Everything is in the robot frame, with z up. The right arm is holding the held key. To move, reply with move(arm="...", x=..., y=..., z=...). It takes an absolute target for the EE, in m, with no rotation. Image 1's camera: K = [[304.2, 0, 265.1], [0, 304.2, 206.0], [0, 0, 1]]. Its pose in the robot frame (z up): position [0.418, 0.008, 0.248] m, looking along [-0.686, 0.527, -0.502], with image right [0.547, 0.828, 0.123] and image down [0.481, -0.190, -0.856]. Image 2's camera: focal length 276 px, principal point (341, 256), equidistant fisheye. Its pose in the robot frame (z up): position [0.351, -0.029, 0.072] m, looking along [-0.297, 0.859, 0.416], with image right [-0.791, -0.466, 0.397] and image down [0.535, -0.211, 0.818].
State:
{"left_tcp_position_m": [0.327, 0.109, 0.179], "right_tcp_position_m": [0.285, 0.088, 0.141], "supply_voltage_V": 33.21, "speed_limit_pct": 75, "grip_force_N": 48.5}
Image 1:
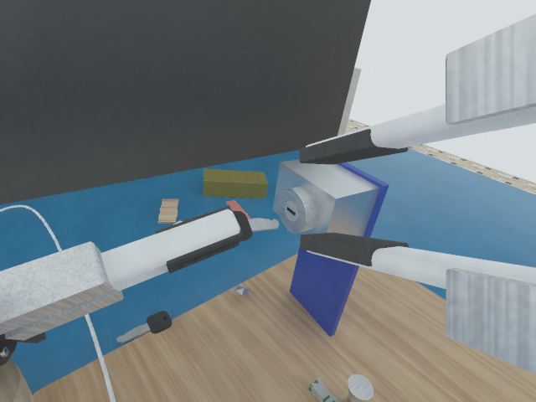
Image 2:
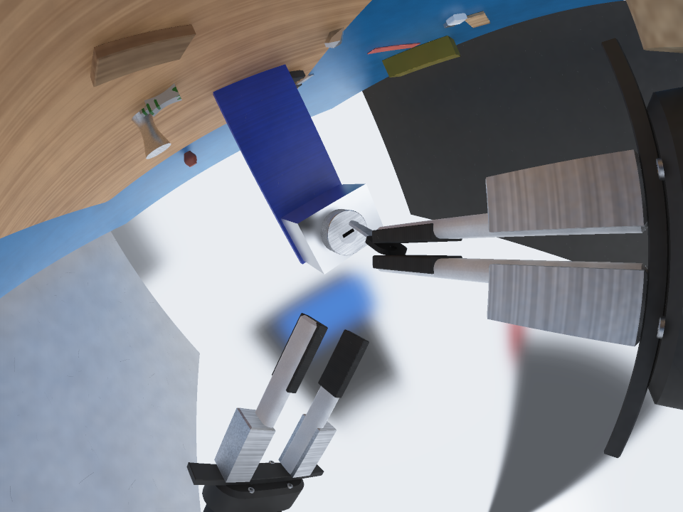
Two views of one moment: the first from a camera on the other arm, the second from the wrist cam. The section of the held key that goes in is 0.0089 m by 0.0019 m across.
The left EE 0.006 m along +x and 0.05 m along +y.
move(arm="left", x=0.333, y=0.159, z=0.179)
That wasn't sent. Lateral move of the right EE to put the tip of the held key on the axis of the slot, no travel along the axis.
move(arm="right", x=0.287, y=0.088, z=0.150)
